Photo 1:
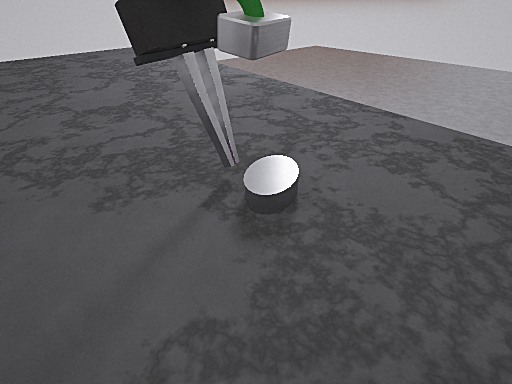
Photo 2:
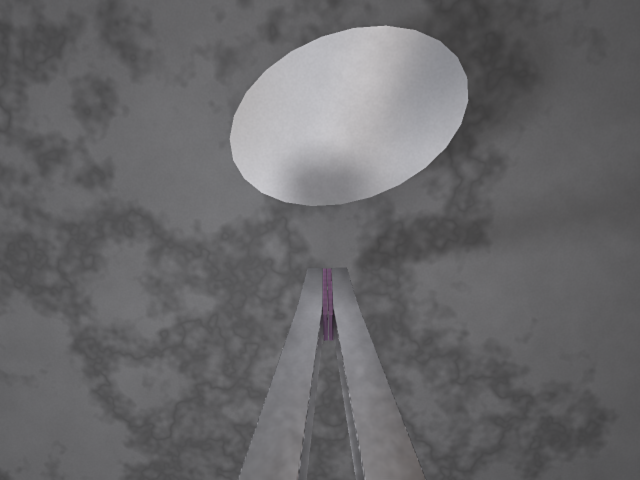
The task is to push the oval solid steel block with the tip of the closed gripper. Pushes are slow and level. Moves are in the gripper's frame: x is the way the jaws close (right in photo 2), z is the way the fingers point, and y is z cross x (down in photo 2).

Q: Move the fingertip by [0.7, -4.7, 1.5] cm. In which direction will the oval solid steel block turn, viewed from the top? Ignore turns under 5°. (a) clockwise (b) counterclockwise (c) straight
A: c

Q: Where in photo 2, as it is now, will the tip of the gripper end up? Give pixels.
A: [346, 132]

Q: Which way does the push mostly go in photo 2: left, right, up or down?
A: up

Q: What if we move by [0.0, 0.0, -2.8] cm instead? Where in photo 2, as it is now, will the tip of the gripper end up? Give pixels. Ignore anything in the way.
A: [328, 342]

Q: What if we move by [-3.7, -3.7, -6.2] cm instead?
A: [16, 329]

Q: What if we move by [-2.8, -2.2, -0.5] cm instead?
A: [232, 230]

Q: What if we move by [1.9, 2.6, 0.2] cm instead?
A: [378, 332]

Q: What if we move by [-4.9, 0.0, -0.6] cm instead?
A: [181, 292]

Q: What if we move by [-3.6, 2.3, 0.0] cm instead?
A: [234, 332]
